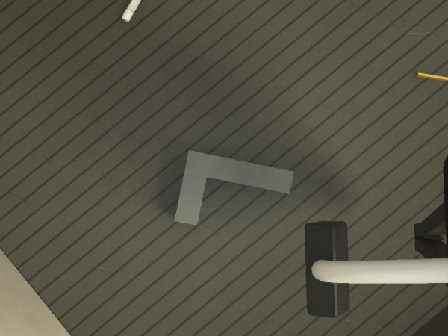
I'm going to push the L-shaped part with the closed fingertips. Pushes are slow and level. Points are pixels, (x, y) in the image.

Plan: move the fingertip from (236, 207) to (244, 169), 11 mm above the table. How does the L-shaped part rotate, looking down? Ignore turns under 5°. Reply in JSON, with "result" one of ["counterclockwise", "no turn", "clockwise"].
{"result": "counterclockwise"}
